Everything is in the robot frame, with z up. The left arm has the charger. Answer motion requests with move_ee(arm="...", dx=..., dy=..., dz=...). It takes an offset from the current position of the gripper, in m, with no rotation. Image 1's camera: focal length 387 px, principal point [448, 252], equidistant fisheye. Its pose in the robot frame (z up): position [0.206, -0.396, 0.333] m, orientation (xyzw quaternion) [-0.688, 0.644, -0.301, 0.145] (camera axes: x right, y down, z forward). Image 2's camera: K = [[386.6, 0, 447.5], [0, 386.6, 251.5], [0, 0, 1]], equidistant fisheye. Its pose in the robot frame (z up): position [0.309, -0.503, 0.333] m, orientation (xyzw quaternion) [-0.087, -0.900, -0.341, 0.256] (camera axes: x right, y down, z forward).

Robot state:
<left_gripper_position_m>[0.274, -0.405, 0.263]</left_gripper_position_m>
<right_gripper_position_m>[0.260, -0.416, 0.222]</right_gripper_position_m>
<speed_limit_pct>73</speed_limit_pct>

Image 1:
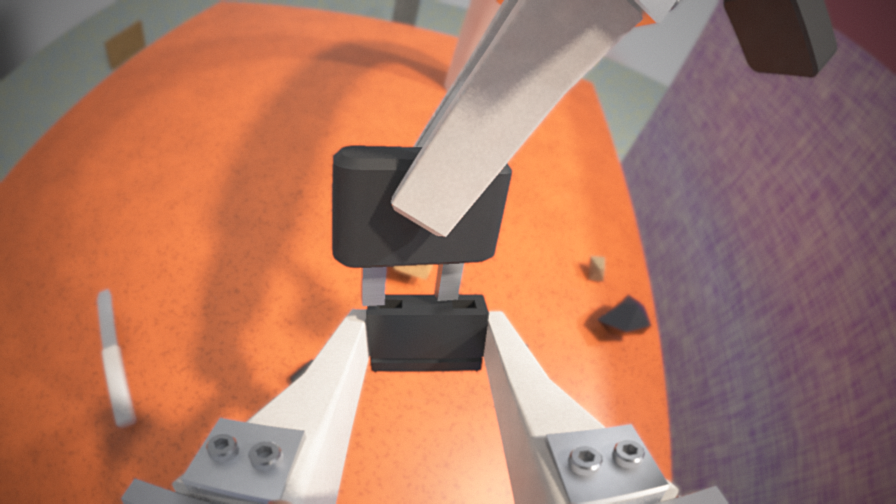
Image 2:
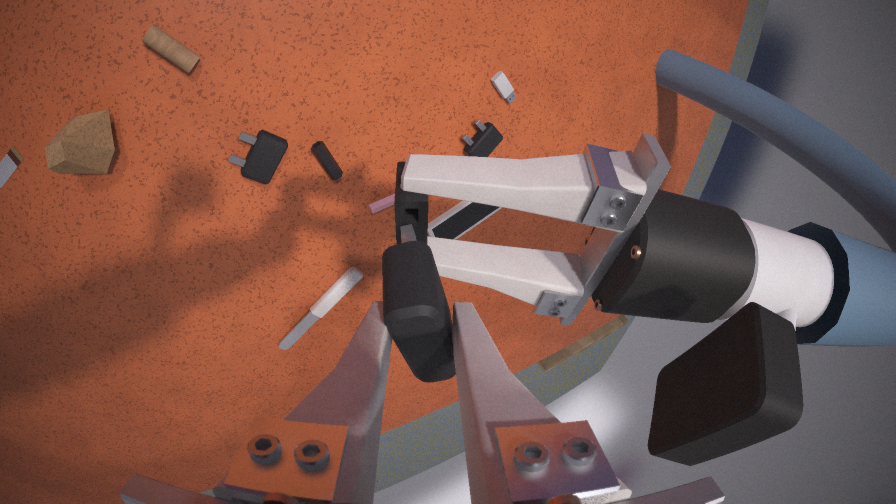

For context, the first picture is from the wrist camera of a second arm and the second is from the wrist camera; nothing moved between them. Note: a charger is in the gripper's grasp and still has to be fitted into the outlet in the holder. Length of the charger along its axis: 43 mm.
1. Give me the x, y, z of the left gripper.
[0.274, -0.405, 0.263]

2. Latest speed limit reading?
73%

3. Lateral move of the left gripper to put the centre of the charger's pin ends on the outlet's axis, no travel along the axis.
move_ee(arm="left", dx=0.001, dy=-0.005, dz=0.000)
